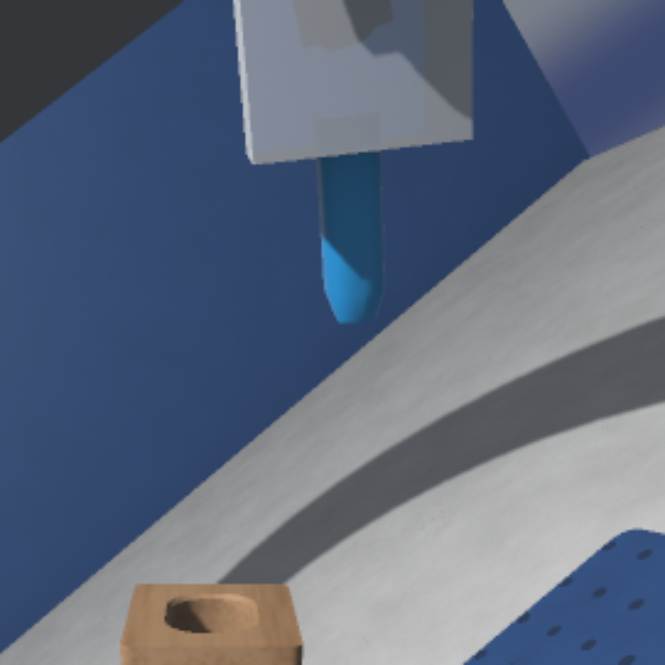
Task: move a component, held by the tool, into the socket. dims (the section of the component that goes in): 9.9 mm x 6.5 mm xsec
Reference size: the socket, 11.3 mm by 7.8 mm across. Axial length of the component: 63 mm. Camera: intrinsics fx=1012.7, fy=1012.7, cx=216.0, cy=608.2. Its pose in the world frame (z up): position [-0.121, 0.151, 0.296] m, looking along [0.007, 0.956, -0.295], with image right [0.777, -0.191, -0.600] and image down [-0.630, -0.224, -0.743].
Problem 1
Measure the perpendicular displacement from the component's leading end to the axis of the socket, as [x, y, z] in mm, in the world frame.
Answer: [-18.7, -26.9, 11.6]
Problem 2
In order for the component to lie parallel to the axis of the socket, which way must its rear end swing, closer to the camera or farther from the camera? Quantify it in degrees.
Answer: 9° farther
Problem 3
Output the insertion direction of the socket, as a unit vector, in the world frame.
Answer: [-0.60, 0.08, -0.80]
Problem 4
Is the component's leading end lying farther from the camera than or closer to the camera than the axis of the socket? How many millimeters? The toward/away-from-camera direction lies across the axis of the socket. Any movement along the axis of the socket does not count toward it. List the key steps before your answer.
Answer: Tip at (355, 316), socket at (211, 612)
Gap along the axis ≈ 26.0 mm
Pushed straight in, it lands at (345, 536)
Its miss has a component of 77.4 px farther from the camera
Scale that way ≈ 2.44 px/mm
Offset = 77.4 / 2.44 = 31.7 mm
Answer: 31.7 mm farther
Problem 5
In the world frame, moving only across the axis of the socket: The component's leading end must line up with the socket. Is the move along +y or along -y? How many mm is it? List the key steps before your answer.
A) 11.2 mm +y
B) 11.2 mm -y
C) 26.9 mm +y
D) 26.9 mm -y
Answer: Move right ≈ -14.0 mm, along [0.76, -0.26, -0.60]
Move farther from the camera ≈ -31.8 mm, along [0.25, 0.96, -0.10]
y: -14.0 × -0.26 + -31.8 × 0.96 = -26.9 mm
Answer: D
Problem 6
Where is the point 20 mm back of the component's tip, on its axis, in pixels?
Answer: (346, 125)
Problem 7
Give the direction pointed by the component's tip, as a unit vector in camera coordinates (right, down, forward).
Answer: [0.11, 0.89, 0.44]
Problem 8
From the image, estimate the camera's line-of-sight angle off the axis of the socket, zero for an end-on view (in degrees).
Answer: 72
